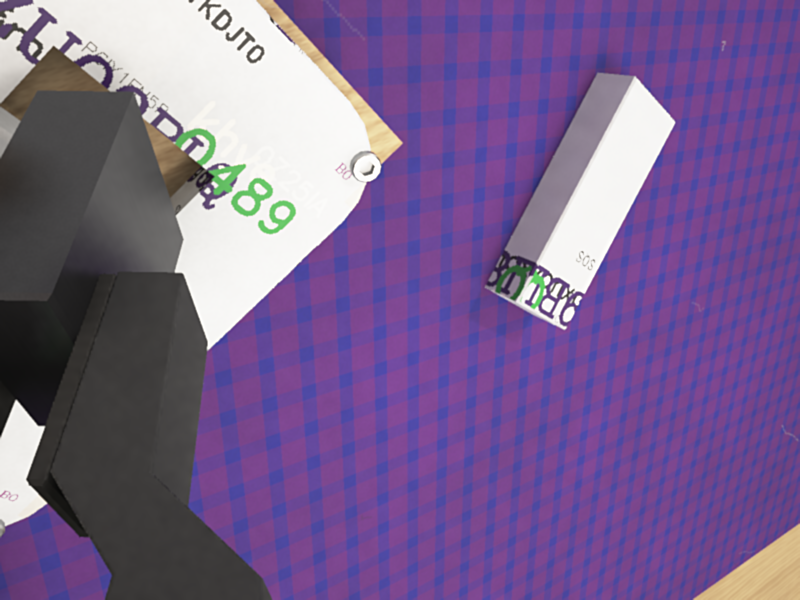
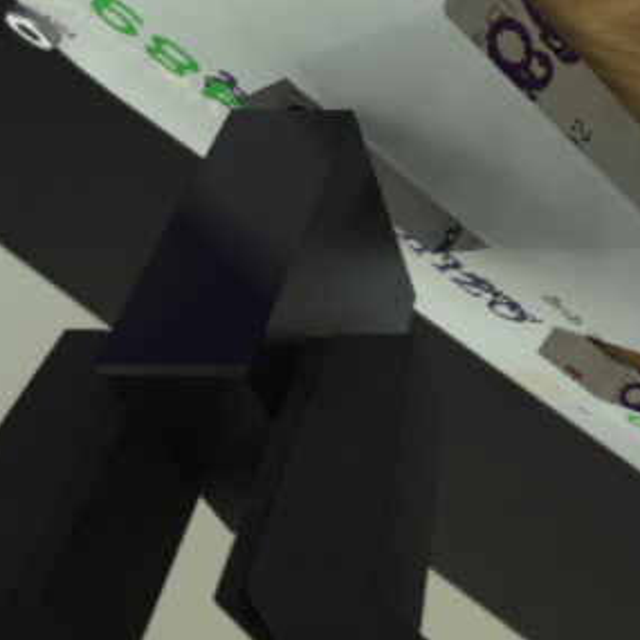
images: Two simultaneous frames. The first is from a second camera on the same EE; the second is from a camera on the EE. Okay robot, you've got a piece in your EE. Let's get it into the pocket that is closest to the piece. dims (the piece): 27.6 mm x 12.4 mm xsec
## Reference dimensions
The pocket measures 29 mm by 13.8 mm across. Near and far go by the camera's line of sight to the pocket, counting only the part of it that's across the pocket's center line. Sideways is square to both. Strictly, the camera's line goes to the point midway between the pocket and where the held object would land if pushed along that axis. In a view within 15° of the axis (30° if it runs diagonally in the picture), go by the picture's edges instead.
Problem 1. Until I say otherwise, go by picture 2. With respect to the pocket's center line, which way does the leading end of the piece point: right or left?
Left
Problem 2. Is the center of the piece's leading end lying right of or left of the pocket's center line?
Left
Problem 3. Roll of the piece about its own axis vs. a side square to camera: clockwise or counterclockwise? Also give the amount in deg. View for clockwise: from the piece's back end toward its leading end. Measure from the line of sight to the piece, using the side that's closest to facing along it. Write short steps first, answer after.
Across its leading end, its midline runs from (285,208) to (384,209)
Square to the camera, that would run from (283,188) to (384,227)
So it's rolled about 30° counterclockwise
=> Counterclockwise, 30°
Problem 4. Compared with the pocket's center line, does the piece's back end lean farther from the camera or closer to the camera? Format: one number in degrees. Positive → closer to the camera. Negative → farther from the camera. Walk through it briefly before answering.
If it were straight, the piece would be seen about 71° from end-on
It's seen about 46° from end-on
Its back end leans 71 - 46 = 25° closer to the camera, so its leading end points farther from the camera
=> 25
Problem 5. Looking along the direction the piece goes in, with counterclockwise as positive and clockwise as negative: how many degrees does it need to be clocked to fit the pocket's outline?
36°
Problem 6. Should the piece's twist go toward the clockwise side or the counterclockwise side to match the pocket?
counterclockwise
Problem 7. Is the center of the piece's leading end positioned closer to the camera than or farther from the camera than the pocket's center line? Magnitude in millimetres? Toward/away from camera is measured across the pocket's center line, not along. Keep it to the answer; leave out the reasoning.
Closer, 0.4 mm
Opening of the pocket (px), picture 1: (110,149)
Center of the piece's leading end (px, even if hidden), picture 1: (119,170)
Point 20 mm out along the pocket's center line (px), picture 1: (117,210)
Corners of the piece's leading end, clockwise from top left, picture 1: (44,91), (132,92), (180,234), (109,233)
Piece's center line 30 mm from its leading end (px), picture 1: (53,340)
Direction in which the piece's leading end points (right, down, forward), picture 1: [0.01, -0.78, 0.62]
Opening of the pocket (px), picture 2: (368,177)
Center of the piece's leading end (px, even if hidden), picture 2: (334,208)
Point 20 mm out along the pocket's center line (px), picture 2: (276,320)
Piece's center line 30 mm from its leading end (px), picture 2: (252,425)
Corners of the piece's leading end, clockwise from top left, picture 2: (240,109), (351,111), (412,289), (321,288)
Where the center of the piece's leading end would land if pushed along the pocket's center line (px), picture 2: (359,170)
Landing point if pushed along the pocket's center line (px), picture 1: (117,154)
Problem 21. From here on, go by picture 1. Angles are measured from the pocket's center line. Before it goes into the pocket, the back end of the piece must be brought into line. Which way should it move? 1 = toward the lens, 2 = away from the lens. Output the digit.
1
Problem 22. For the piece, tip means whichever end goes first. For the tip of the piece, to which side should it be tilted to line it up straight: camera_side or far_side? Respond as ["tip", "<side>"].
["tip", "far_side"]
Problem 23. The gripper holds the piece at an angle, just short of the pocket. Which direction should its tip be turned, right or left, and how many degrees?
Left, 19 degrees
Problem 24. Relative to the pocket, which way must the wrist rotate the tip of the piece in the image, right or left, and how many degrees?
Left, 19 degrees
